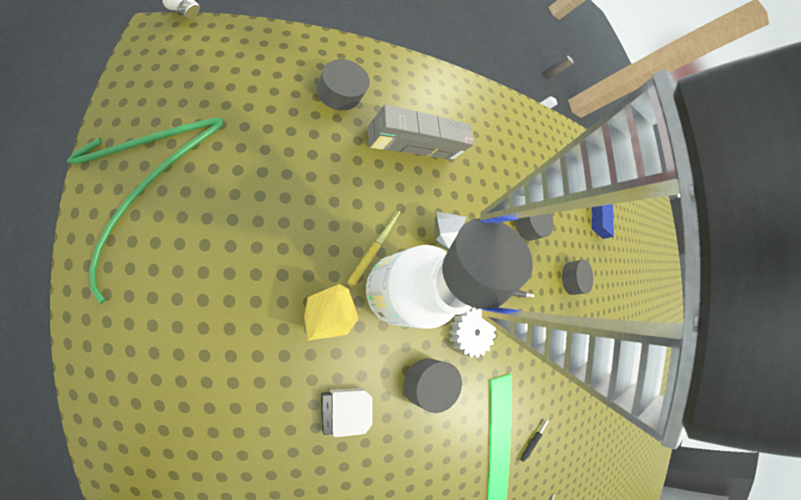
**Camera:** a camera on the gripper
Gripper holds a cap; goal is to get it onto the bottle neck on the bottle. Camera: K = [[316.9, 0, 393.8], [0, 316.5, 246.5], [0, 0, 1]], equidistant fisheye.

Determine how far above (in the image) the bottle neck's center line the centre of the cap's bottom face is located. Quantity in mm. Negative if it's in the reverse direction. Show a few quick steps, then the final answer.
Leading end at x=478, y=274, bottle neck at x=457, y=283
Gap along the axis ≈ 18.0 mm
Pushed straight on, it lands at x=458, y=277
Its miss has a component of 5.4 px toward the top of the picture
Scale that way ≈ 1.72 px/mm
Offset = 5.4 / 1.72 = 3.1 mm
Answer: 3.1
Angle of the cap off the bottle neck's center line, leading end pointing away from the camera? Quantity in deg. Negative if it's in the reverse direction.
11
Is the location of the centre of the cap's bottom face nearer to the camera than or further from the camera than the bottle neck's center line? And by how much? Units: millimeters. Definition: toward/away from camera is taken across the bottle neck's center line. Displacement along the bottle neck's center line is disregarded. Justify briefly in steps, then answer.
Leading end at x=478, y=274, bottle neck at x=457, y=283
Gap along the axis ≈ 18.0 mm
Pushed straight on, it lands at x=458, y=277
Its miss has a component of 2.0 px further from the camera
Scale that way ≈ 1.37 px/mm
Offset = 2.0 / 1.37 = 1.5 mm
Answer: 1.5 mm further
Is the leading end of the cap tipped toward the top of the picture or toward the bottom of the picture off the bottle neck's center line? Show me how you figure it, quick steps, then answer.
Leading end at x=478, y=274
20 mm back along its center line: x=494, y=254
If it were straight, that would be at x=504, y=270
The difference has a component of 17.3 px toward the top of the picture
At about 2.06 px/mm, that's 17.3 / 2.06 = 8.4 mm
Its back end leans asin(8.4 / 20) = 25° that way, so its leading end points toward the bottom of the picture
Answer: down
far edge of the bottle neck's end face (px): x=479, y=279
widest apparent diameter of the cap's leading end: 77 px
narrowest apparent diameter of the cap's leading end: 61 px
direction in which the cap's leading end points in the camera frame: [-0.17, 0.56, 0.81]
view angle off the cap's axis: 38°
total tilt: 27°
